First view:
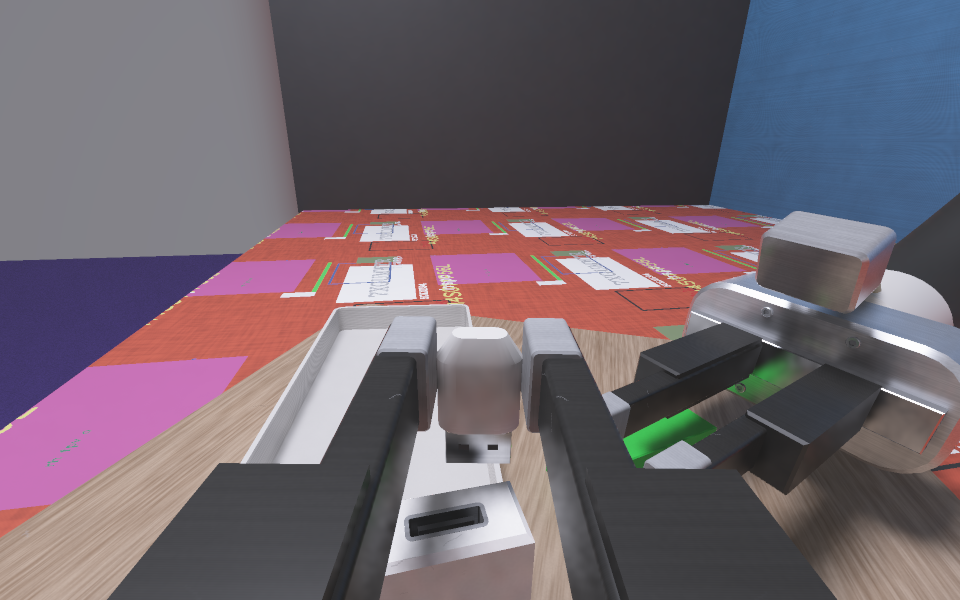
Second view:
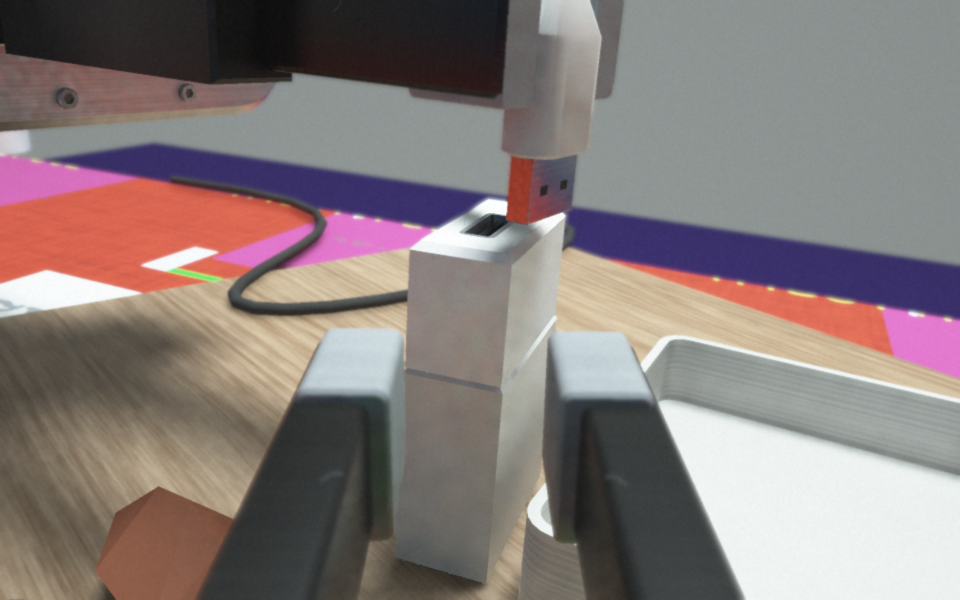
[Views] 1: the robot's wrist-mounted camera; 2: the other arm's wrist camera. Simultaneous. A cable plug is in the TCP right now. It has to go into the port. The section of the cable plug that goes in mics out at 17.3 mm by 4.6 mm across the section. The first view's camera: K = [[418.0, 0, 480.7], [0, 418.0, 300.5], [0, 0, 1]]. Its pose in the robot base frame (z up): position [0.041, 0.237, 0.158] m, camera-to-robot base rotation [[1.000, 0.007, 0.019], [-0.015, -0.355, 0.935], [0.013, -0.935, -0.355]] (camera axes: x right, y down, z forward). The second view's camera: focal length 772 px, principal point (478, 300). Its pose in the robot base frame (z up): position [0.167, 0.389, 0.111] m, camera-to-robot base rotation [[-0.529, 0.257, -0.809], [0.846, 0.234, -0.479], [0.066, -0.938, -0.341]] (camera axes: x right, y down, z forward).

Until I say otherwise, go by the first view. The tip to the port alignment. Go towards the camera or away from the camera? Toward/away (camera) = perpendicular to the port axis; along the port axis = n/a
towards
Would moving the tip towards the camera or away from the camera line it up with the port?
towards
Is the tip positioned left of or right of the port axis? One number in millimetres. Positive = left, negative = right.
-8.2
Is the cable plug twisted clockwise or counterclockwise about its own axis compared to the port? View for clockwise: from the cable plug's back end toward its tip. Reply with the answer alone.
clockwise
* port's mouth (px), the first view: (446, 520)
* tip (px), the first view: (478, 457)
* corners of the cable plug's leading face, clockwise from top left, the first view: (446, 451), (509, 452), (510, 464), (445, 463)
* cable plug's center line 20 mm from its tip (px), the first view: (478, 394)
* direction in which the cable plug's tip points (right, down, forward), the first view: [-0.01, 0.93, 0.36]
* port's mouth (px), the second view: (490, 225)
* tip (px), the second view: (539, 215)
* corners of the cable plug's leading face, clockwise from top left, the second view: (504, 221), (550, 205), (572, 210), (527, 226)
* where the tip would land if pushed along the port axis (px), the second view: (536, 247)
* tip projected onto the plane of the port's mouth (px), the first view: (477, 475)
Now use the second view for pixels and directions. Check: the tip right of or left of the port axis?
right
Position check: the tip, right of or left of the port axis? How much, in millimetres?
9.3 mm right
